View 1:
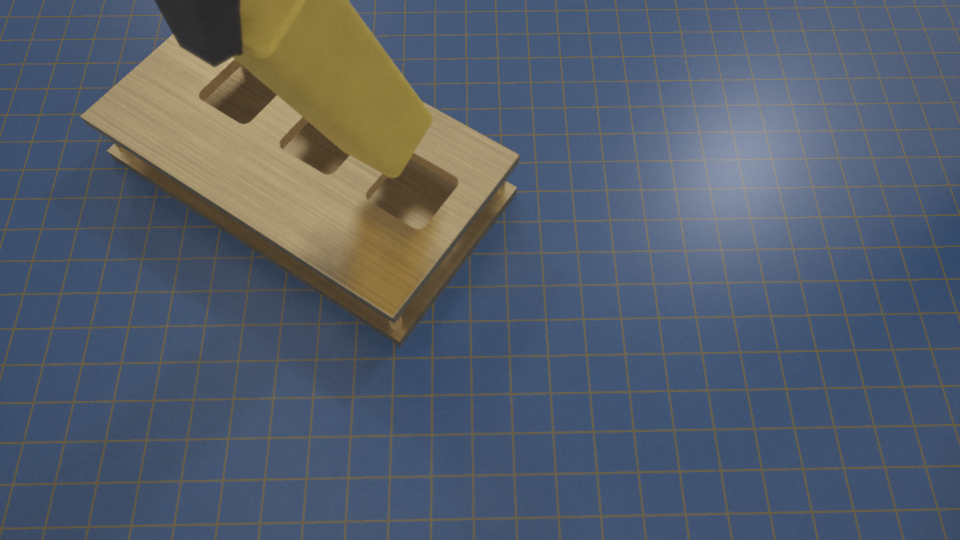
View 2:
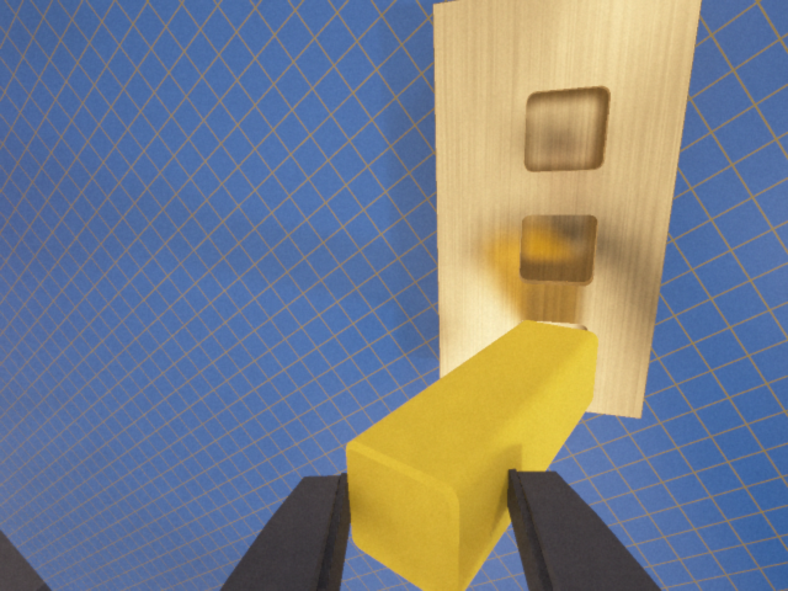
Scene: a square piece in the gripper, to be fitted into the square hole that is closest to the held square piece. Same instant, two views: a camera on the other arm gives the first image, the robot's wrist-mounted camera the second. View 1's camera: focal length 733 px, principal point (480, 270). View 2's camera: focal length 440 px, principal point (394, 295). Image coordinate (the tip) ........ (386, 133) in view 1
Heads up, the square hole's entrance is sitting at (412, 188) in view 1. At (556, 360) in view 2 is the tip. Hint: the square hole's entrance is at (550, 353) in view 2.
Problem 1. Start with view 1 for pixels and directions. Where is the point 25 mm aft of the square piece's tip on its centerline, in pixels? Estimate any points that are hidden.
(360, 105)
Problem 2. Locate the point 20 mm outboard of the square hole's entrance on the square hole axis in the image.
(408, 159)
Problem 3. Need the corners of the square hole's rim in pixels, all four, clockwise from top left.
(404, 147), (462, 180), (420, 232), (362, 197)
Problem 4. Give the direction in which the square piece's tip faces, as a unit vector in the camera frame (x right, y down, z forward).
[0.22, 0.19, 0.96]
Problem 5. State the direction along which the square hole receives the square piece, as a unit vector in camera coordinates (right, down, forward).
[0.00, 0.44, 0.90]
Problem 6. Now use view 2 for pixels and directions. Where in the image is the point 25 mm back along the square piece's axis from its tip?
(529, 387)
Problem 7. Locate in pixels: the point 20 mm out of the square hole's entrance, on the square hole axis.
(550, 375)
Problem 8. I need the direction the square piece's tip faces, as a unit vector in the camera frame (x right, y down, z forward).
[0.62, -0.23, 0.75]
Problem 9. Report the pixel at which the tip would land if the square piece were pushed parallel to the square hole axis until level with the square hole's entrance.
(555, 331)
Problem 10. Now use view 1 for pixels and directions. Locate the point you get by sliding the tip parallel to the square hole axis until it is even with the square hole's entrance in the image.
(394, 174)
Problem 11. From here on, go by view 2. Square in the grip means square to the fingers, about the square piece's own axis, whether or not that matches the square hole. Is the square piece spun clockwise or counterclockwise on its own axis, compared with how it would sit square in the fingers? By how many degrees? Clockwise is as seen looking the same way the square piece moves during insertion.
clockwise, 2°
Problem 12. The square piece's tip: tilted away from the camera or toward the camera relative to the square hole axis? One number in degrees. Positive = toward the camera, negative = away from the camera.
-4
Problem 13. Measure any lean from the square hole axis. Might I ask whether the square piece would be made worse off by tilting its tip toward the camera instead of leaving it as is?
No
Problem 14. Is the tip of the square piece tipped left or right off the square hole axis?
right
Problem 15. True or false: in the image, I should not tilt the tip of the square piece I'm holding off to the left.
False
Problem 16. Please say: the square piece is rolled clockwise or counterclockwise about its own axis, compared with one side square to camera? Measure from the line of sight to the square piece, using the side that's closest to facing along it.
counterclockwise
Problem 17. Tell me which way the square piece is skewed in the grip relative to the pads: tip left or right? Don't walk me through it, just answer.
right
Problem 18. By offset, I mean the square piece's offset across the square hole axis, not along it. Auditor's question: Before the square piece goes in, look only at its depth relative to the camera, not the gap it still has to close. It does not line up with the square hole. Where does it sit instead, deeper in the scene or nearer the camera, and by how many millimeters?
Nearer the camera, 9.8 mm
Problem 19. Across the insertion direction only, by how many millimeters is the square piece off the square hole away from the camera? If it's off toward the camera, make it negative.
-9.8 mm
